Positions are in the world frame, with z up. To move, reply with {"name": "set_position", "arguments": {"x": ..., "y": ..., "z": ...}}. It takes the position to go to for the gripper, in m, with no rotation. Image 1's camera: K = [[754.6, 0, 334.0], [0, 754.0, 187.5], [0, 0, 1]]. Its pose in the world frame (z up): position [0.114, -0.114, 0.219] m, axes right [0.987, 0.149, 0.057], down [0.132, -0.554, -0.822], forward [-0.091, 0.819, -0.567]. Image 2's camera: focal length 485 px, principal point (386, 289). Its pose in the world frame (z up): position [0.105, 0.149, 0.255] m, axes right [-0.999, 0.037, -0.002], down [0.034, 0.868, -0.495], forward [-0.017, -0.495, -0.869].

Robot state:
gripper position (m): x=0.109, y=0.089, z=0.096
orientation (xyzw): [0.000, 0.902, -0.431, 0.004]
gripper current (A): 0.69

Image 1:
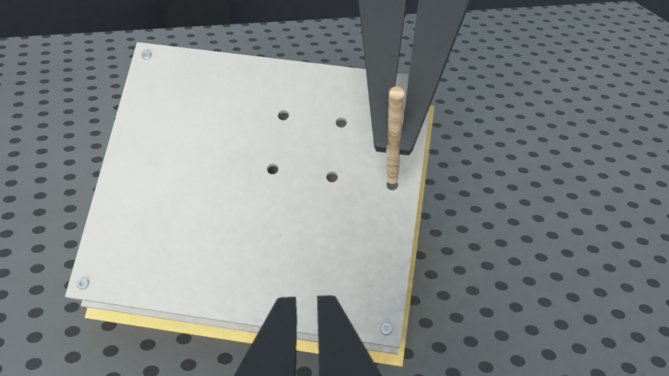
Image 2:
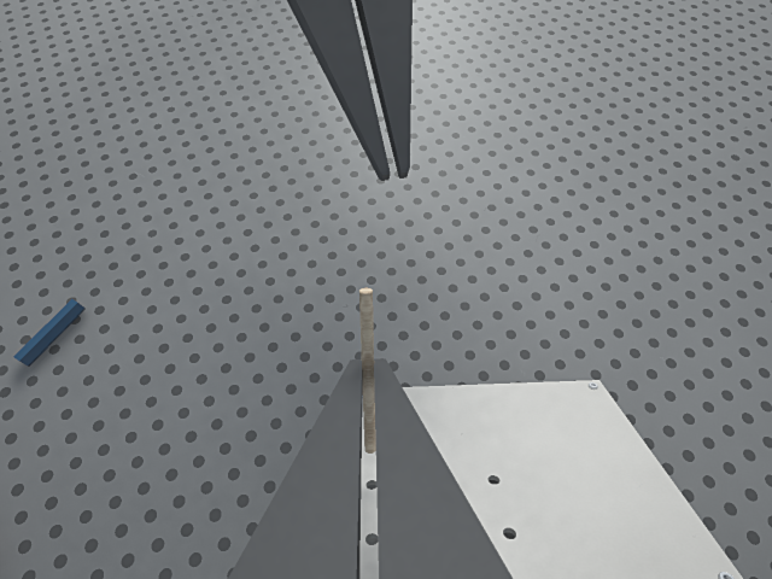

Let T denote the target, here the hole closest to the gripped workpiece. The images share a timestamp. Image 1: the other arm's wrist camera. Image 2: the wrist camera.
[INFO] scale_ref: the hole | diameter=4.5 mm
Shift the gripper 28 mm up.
{"name": "set_position", "arguments": {"x": 0.109, "y": 0.089, "z": 0.124}}

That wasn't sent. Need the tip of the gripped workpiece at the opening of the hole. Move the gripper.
{"name": "set_position", "arguments": {"x": 0.109, "y": 0.100, "z": 0.086}}
